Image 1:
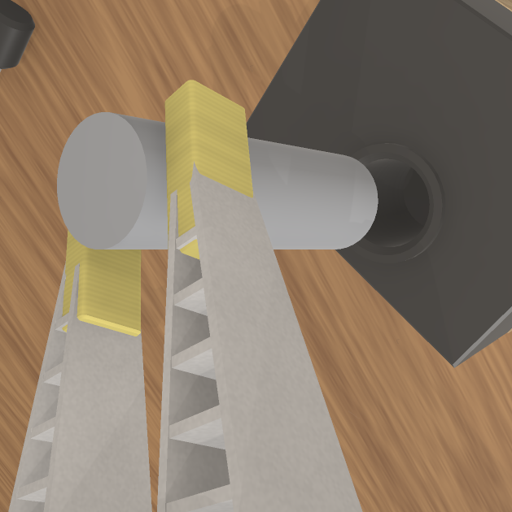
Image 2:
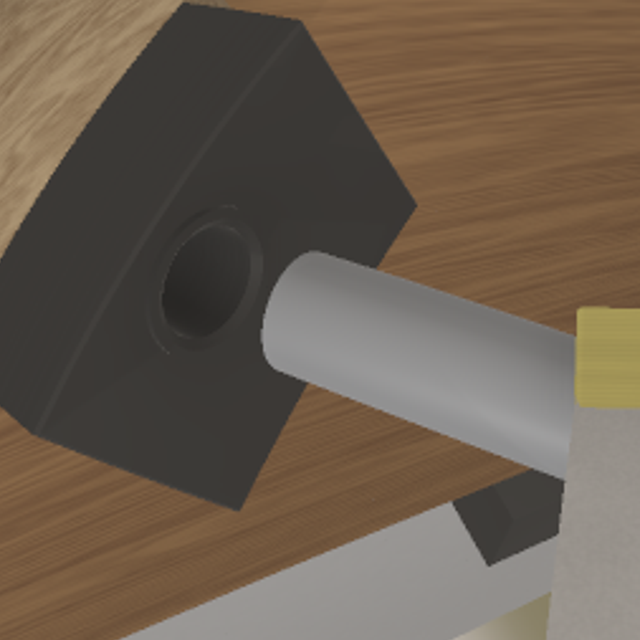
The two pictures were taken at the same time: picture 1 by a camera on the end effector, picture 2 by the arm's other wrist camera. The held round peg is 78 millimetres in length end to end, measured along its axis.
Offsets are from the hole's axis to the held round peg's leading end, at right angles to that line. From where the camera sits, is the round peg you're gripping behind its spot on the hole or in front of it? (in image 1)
Behind
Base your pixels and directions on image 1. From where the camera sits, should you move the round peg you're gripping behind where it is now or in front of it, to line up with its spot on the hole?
In front
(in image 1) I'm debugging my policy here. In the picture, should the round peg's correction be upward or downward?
Downward
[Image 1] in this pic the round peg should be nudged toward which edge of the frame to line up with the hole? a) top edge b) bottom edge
b
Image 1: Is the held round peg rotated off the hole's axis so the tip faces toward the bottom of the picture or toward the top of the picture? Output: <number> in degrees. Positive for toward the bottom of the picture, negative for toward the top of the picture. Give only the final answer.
8
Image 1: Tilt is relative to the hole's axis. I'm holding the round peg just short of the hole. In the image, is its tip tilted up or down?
Down
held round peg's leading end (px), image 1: (334, 202)
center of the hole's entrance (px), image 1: (383, 204)
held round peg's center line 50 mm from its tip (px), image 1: (205, 190)
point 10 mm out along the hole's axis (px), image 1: (365, 207)
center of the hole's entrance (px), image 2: (213, 285)
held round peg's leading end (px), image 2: (300, 311)
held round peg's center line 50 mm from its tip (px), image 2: (532, 394)
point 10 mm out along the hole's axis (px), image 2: (244, 300)
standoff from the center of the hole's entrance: 23 mm
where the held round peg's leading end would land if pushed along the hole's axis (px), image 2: (224, 275)
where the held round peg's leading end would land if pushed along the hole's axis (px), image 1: (377, 193)
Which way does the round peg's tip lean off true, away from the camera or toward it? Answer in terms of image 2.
Toward
